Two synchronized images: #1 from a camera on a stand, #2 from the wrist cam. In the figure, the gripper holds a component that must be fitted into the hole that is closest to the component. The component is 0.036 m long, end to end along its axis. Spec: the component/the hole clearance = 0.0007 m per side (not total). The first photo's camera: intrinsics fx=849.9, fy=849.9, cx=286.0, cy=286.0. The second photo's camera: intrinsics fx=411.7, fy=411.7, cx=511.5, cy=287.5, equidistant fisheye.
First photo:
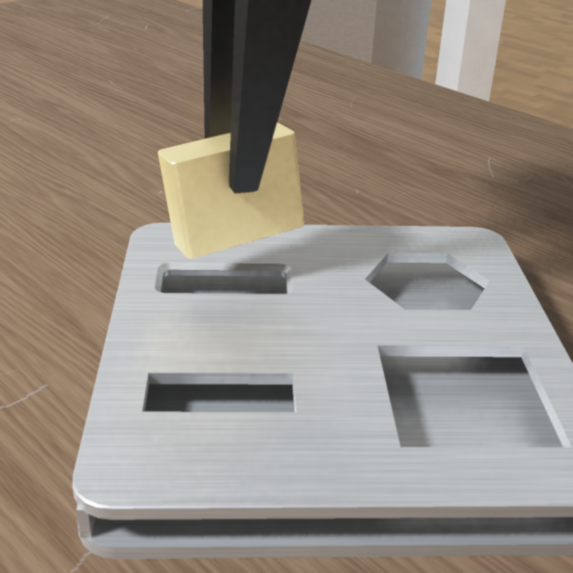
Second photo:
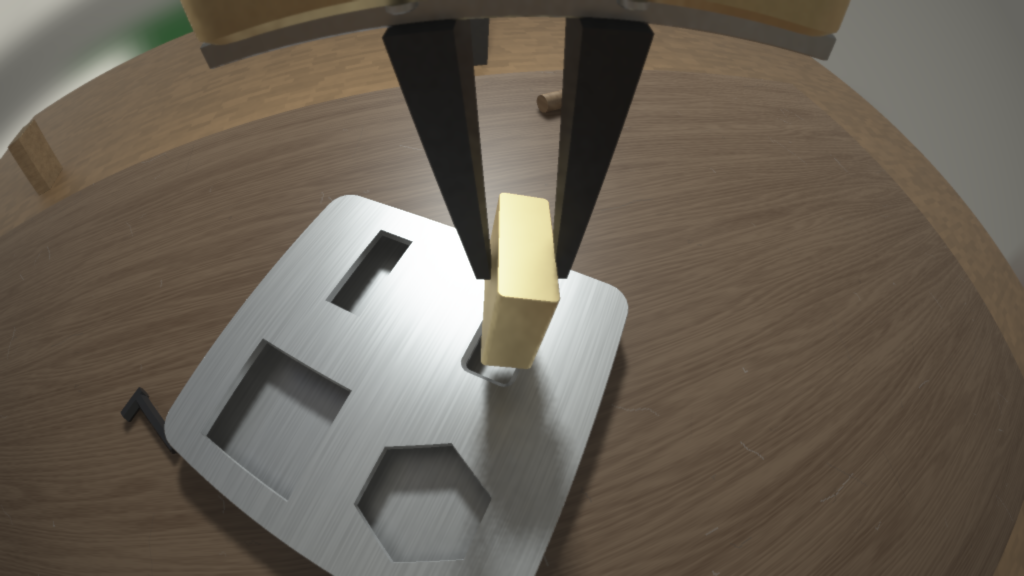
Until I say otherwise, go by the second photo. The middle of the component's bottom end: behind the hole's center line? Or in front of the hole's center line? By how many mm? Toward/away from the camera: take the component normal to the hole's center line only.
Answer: 5 mm in front

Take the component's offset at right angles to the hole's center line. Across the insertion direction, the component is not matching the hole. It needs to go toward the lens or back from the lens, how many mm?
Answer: Back from the lens, 5 mm.

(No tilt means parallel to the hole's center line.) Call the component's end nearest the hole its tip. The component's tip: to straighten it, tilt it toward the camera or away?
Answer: Away, by 7°.

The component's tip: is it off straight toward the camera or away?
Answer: Toward, by 7°.

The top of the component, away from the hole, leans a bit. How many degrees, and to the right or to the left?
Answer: 6° to the right

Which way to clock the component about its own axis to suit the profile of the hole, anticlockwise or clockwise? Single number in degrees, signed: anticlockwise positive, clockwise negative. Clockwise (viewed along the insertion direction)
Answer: -22

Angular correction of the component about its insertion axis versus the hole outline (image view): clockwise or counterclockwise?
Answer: clockwise
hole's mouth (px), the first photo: [224, 277]
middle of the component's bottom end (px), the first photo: [240, 234]
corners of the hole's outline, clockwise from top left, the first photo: [163, 264], [286, 266], [288, 291], [159, 290]
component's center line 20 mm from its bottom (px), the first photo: [232, 184]
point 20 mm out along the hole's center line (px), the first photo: [224, 231]
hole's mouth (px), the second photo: [509, 326]
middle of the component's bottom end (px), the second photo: [506, 312]
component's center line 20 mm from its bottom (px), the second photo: [516, 275]
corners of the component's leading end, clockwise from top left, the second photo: [484, 264], [527, 269], [531, 369], [480, 365]
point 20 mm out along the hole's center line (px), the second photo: [512, 298]
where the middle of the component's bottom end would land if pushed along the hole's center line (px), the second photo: [503, 337]
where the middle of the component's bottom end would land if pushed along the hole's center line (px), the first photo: [239, 278]

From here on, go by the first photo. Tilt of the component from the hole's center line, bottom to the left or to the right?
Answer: right

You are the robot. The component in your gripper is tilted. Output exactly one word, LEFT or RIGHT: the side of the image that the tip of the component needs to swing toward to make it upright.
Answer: LEFT
